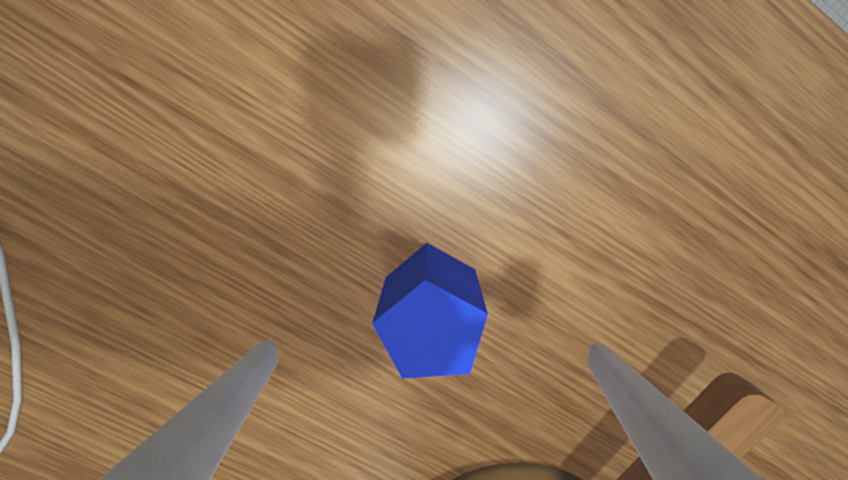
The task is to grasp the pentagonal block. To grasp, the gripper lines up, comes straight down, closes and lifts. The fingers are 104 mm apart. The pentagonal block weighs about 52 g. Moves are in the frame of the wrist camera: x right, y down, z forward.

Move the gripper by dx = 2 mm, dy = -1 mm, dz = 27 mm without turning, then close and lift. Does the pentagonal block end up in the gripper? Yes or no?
Yes
